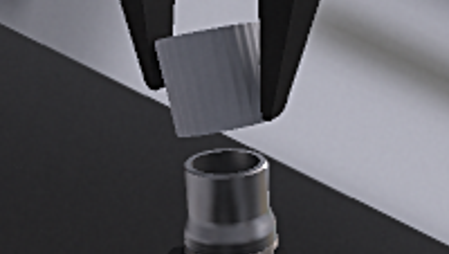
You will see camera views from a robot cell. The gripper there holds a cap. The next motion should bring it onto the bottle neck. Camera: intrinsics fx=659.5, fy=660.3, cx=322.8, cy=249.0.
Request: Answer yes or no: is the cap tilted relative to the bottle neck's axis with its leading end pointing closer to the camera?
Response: yes
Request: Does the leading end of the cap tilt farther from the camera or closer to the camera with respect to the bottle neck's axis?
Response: closer
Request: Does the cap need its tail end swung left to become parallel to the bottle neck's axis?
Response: no
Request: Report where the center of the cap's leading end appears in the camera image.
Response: (228, 125)
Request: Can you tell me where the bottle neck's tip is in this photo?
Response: (225, 161)
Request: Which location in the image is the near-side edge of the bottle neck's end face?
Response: (226, 176)
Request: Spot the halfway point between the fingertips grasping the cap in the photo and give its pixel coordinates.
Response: (213, 102)
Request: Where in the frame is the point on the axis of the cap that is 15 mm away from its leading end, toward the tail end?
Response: (214, 61)
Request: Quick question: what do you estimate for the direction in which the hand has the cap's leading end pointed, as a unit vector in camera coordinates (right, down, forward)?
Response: [0.18, 0.94, 0.29]
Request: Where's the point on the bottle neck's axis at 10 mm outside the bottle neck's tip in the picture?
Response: (222, 121)
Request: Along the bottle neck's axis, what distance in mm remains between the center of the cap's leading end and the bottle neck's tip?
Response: 8.4 mm
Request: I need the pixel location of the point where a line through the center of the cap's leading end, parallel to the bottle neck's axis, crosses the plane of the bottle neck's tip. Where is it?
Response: (231, 158)
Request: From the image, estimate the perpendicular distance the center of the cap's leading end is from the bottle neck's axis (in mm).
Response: 2.3
